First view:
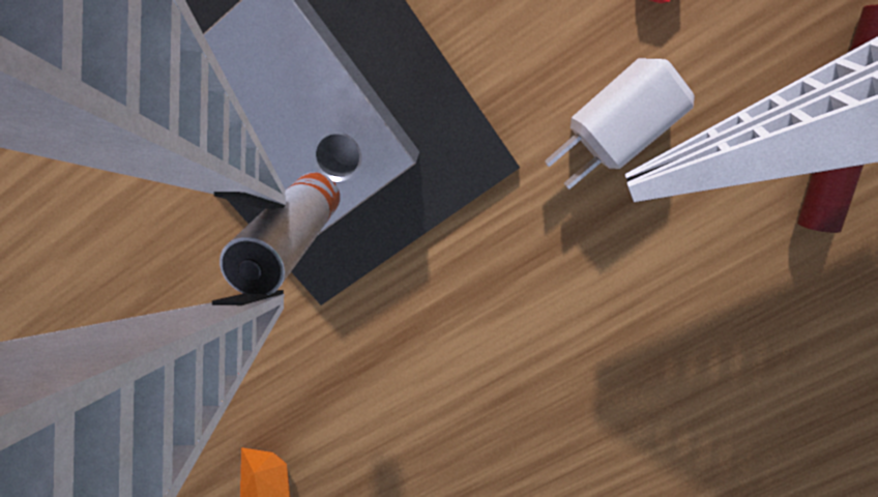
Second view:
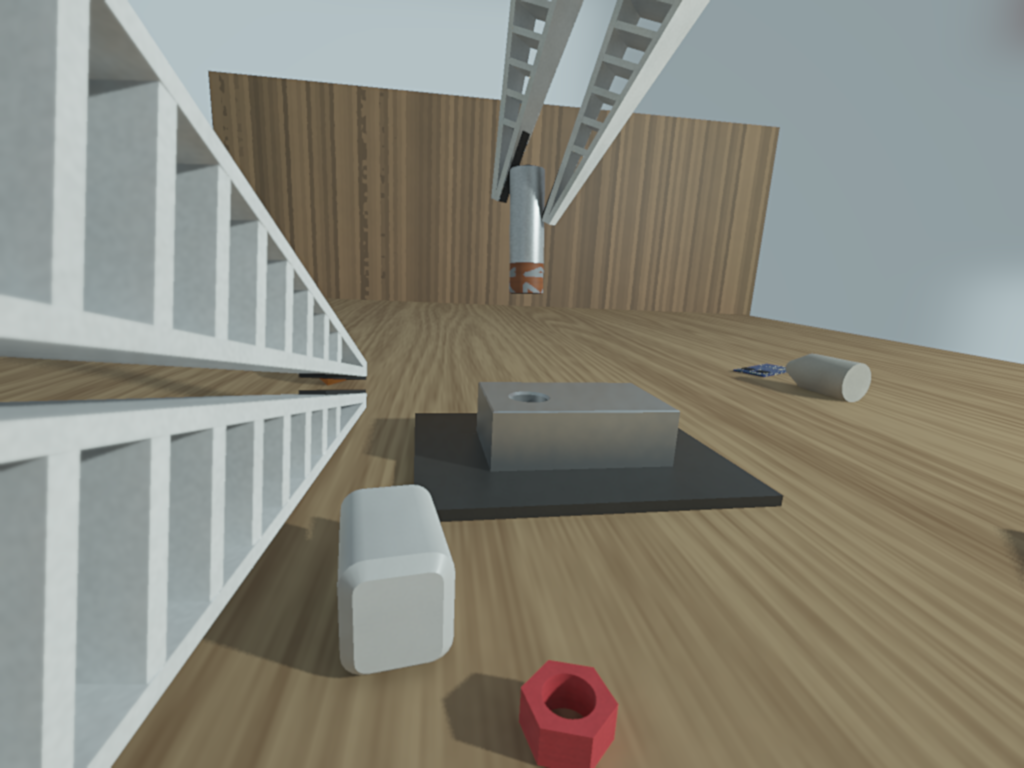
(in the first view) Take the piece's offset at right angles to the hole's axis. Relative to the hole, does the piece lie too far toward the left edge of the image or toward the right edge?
It lies too far toward the right edge.
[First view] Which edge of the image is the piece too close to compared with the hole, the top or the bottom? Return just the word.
bottom
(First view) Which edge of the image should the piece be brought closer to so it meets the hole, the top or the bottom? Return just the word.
top
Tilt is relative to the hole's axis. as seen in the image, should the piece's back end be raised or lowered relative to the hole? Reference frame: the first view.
it should be raised.
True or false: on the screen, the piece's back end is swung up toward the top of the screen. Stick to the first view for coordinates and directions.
False
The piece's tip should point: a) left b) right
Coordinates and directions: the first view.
a
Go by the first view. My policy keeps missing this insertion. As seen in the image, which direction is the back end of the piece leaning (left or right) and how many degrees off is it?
Left, 3 degrees
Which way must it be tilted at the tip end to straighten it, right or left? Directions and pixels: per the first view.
left
